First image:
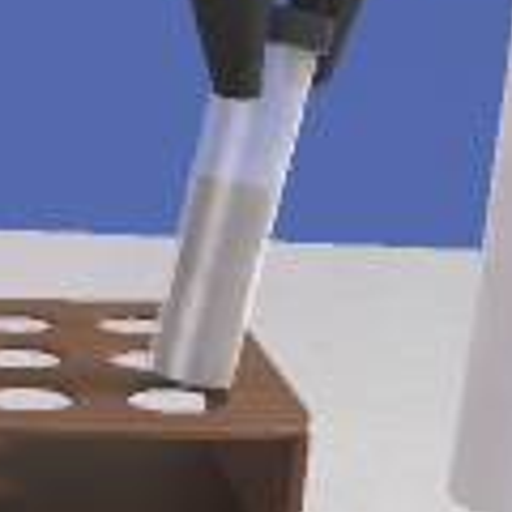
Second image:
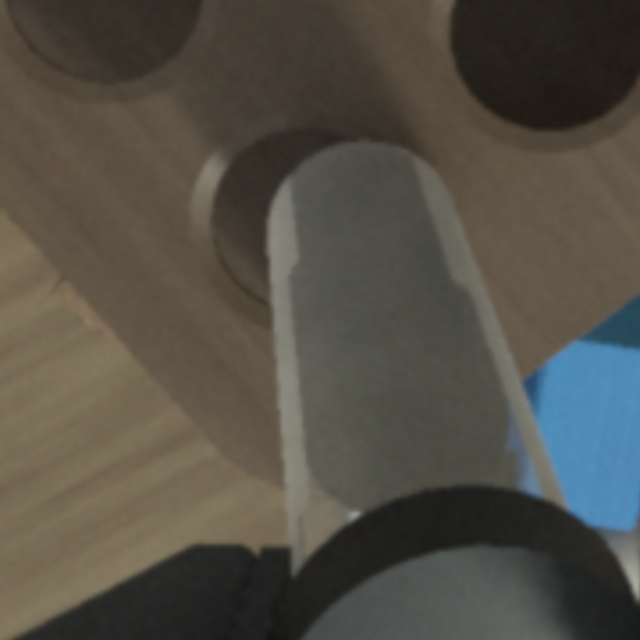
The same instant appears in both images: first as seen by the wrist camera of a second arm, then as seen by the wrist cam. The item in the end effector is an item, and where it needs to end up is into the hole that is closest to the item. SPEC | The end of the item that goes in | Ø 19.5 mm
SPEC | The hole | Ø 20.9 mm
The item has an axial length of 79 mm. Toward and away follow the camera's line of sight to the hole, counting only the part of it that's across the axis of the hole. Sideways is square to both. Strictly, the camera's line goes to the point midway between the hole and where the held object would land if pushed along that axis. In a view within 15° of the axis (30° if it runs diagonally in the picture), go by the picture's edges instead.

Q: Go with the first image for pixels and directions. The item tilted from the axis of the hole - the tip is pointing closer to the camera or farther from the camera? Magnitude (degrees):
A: 7° closer
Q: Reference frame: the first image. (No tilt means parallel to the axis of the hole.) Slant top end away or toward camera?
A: toward
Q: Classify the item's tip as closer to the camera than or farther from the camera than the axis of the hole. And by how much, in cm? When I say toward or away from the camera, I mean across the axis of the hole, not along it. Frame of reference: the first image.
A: 0.6 cm farther
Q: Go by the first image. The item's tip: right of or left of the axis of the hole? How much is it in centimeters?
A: 0.2 cm right
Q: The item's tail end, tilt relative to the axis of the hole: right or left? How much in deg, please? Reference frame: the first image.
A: 9° right
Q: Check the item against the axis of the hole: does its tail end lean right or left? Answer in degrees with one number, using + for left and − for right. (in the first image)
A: -9
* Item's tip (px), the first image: [186, 380]
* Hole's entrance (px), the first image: [174, 395]
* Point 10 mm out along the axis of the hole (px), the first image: [177, 350]
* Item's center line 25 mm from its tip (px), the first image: [214, 268]
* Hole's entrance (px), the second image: [306, 226]
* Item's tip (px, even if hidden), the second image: [361, 226]
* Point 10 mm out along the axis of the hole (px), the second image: [292, 255]
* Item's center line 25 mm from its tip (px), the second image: [384, 328]
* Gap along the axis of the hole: 0.2 cm
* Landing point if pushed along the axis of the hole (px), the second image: [363, 221]
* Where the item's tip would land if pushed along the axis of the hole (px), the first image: [185, 388]
